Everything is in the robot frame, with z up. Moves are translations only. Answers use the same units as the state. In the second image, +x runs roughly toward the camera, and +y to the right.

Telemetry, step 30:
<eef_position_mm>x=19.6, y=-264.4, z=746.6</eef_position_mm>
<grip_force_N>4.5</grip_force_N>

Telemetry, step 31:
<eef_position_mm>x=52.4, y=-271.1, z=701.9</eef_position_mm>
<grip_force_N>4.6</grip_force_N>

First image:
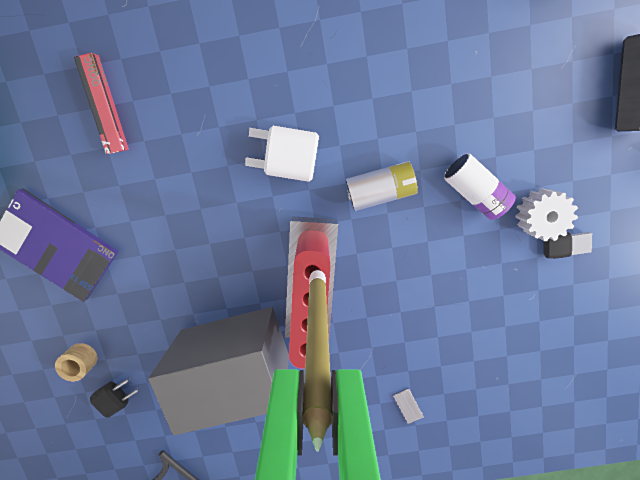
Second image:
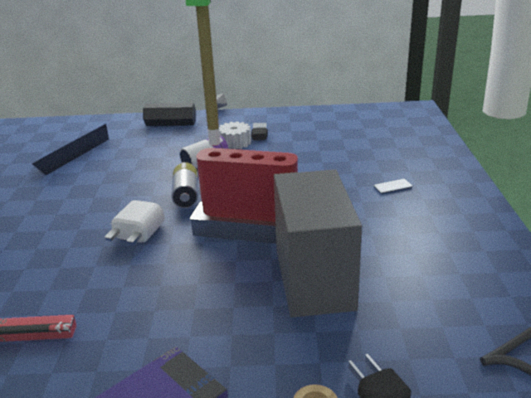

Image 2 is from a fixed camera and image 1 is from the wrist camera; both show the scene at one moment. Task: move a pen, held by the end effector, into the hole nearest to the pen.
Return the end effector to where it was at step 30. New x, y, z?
x=19.6, y=-264.4, z=746.6

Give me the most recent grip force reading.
4.6 N
